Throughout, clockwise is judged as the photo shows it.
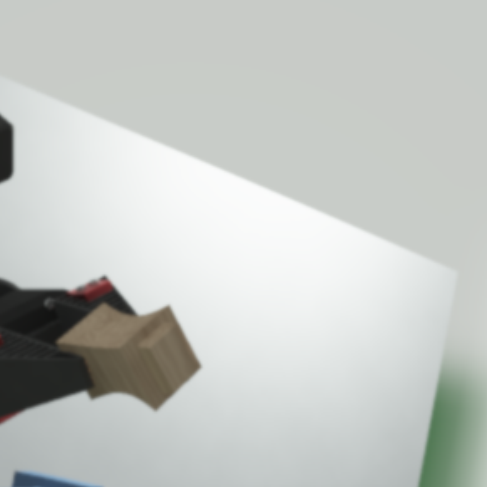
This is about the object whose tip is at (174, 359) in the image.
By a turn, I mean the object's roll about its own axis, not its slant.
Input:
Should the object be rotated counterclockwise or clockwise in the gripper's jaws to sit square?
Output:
clockwise

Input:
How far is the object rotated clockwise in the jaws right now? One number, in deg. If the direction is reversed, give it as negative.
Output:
-11
